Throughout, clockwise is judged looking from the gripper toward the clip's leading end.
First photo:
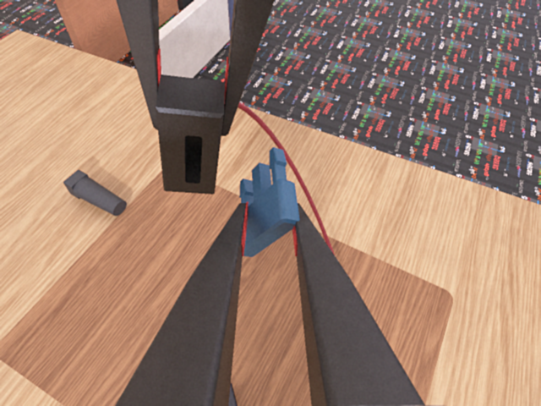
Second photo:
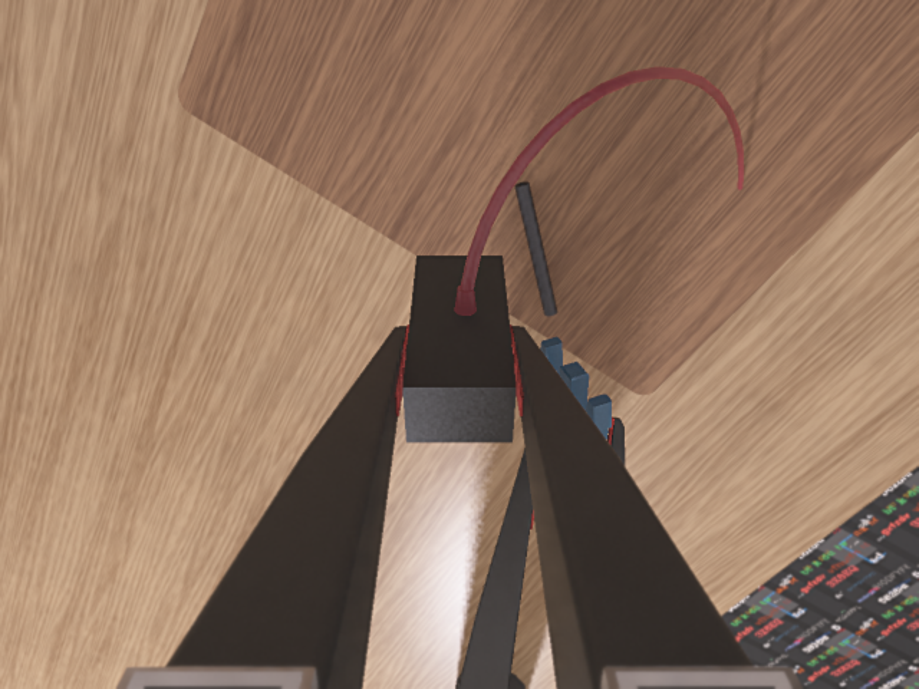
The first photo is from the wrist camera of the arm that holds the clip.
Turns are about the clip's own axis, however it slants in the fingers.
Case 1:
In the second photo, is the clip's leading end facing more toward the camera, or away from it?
toward
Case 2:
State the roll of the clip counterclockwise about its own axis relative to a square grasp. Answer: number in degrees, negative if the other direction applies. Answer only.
-31
